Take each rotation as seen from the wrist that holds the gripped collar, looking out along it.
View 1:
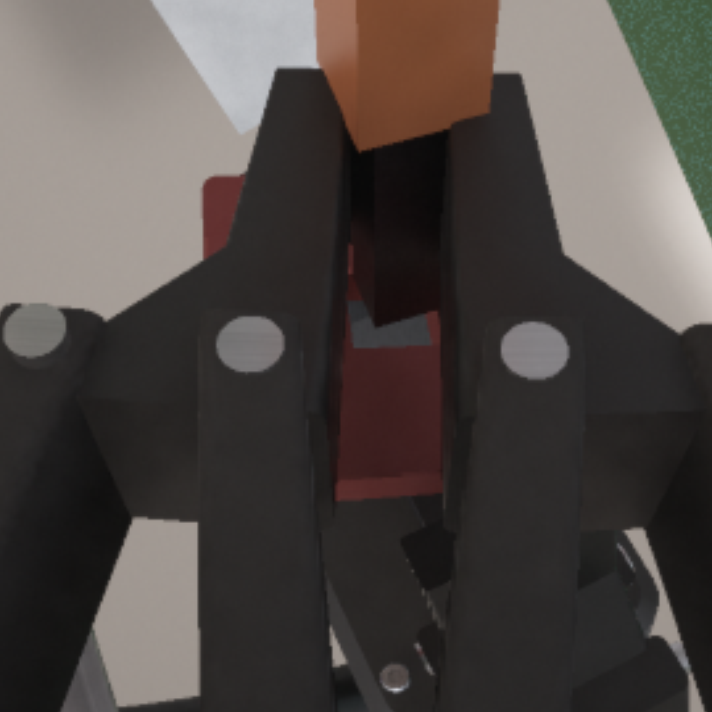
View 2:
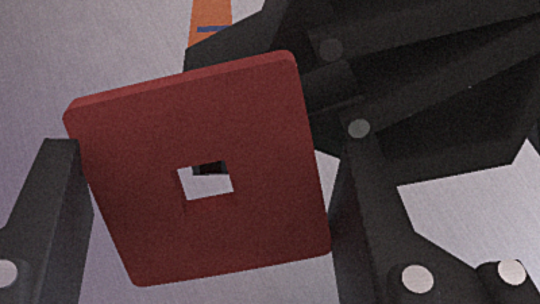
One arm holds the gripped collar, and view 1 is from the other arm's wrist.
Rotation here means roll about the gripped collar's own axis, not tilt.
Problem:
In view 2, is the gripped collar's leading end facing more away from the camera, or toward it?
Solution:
away

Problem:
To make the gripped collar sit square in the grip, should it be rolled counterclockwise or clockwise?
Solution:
clockwise

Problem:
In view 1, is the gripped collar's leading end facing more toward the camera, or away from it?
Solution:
toward
